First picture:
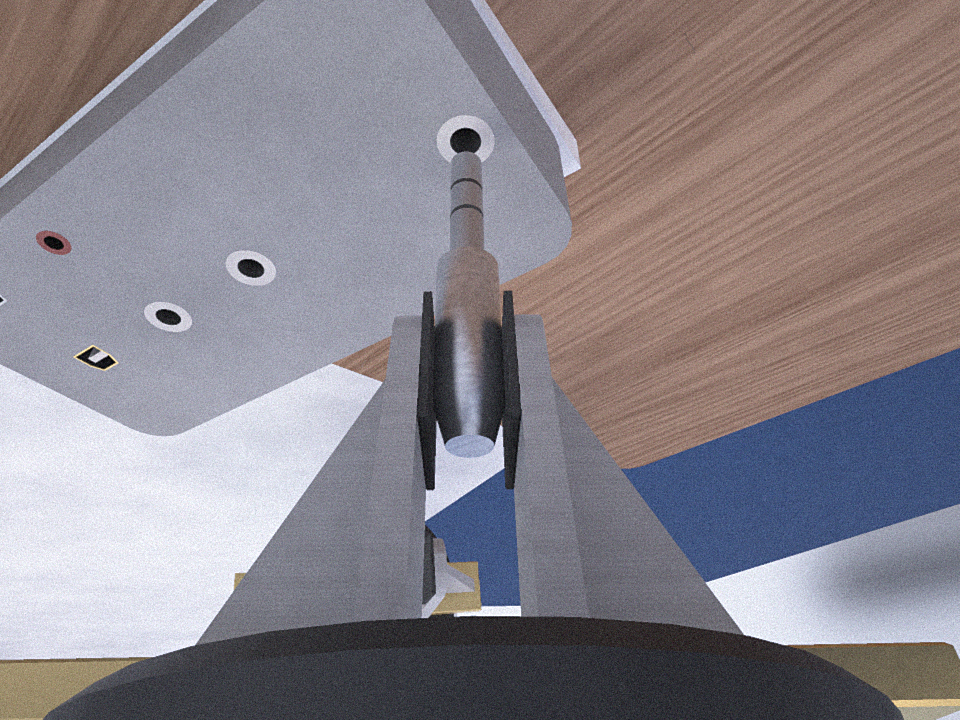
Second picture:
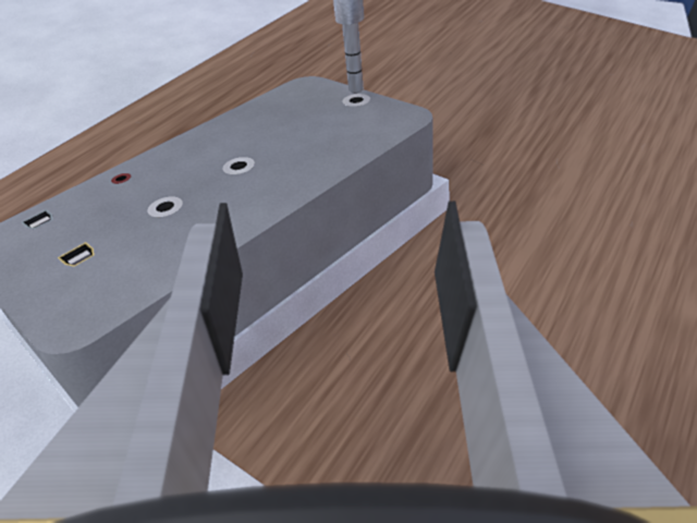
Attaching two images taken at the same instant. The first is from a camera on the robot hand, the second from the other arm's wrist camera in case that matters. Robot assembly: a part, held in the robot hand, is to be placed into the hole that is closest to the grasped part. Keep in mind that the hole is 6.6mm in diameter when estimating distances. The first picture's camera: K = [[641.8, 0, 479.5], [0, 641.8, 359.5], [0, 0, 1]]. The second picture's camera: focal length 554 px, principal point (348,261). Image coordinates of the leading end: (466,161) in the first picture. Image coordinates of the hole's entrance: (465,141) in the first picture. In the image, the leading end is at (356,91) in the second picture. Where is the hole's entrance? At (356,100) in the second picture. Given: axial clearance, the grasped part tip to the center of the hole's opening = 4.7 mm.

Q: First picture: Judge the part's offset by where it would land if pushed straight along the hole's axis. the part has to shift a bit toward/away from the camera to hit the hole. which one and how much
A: toward, 1.6 mm
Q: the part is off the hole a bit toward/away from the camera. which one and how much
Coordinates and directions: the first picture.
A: away, 1.6 mm
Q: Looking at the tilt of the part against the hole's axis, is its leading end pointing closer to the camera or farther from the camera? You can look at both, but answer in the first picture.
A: Closer
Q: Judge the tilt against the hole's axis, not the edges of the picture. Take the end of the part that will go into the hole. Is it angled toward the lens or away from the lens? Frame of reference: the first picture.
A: Toward the lens
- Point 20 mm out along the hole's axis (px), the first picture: (466,202)
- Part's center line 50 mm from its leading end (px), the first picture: (468,360)
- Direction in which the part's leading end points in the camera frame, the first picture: [-0.02, -0.82, 0.58]
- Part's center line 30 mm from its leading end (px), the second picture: (349,18)
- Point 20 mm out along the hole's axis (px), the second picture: (351,53)
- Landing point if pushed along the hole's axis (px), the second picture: (357,101)
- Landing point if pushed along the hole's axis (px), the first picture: (465,148)
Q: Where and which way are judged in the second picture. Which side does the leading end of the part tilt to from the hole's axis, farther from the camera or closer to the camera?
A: Farther
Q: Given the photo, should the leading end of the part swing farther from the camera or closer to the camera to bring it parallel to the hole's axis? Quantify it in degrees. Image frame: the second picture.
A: Closer, 3°
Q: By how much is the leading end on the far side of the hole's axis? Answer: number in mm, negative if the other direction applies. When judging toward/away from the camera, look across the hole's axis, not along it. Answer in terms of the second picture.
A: -1.5
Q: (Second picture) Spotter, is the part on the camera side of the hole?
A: Yes
